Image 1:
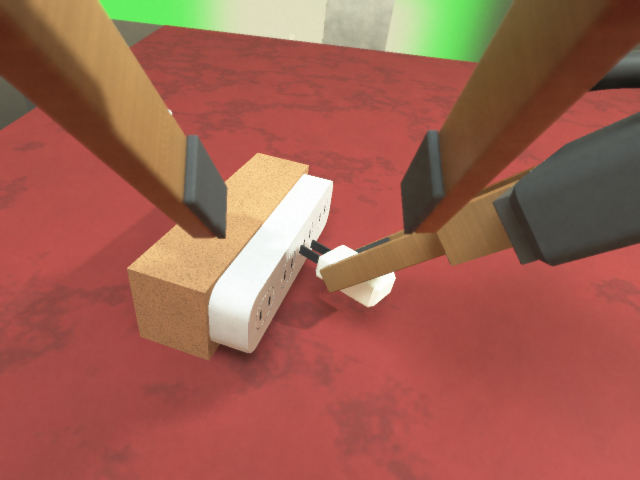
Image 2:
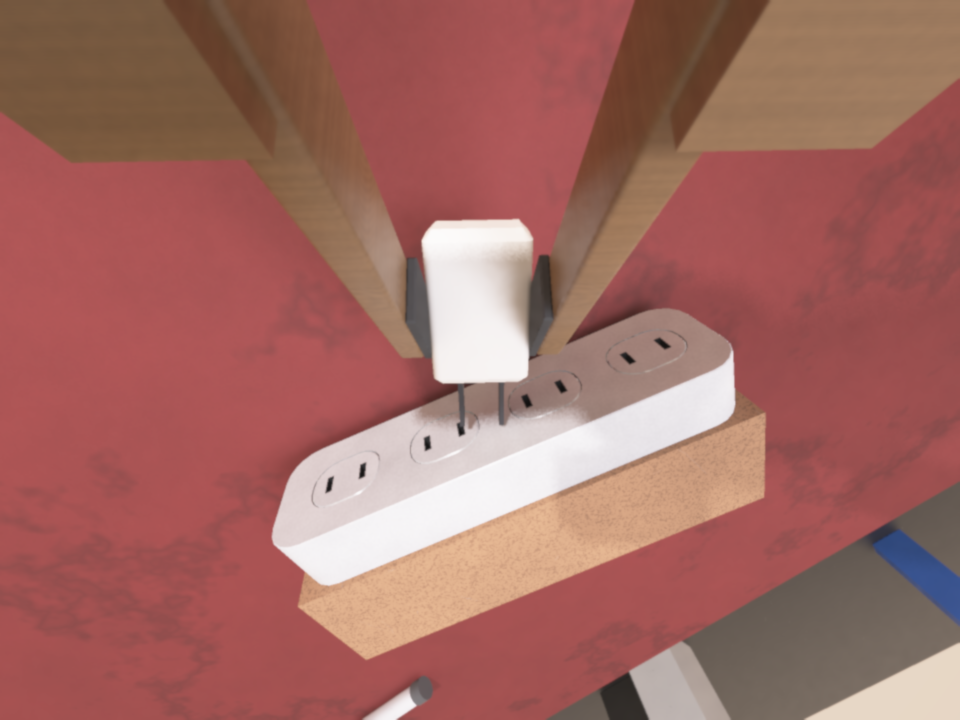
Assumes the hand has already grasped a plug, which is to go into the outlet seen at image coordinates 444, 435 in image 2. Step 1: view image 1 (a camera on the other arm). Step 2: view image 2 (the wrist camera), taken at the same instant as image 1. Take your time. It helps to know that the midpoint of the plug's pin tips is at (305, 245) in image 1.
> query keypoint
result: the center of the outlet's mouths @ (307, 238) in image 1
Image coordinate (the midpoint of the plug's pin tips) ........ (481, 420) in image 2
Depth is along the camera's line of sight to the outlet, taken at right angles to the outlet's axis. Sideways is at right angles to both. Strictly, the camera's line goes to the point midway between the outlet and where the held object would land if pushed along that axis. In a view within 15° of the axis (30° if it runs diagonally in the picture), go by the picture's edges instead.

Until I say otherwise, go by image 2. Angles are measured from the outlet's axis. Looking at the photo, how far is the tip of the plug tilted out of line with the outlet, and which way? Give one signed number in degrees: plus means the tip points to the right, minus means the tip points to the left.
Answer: -20°
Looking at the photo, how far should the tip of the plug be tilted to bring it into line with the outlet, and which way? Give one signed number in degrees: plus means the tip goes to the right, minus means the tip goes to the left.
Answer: 20°
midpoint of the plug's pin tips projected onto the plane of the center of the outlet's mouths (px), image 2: (485, 428)
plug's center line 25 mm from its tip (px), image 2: (480, 354)
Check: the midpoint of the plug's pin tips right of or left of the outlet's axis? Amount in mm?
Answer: 14 mm right
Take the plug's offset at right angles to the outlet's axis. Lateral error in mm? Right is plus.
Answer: 14 mm
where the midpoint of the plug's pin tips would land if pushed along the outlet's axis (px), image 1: (300, 244)
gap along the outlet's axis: 4 mm
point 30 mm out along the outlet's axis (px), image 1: (347, 250)
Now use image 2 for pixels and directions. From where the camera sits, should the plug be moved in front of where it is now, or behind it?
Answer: behind
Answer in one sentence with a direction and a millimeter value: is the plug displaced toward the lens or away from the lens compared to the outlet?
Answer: It is displaced 8 mm toward the lens.
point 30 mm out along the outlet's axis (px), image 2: (405, 369)
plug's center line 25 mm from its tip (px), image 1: (335, 263)
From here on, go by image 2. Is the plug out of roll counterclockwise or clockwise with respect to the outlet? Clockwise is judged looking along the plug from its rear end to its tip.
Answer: clockwise
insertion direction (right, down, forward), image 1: [-0.95, -0.26, 0.18]
